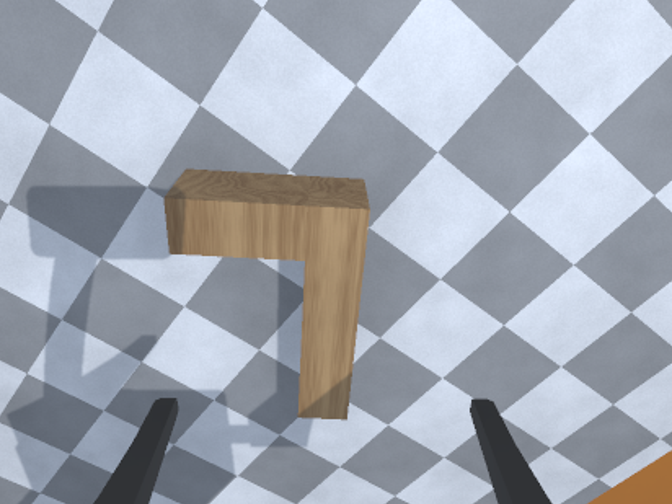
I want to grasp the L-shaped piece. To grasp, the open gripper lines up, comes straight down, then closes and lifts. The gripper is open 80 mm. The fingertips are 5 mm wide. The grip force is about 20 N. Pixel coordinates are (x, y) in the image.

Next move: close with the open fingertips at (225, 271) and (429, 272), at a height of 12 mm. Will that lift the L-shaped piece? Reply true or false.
true
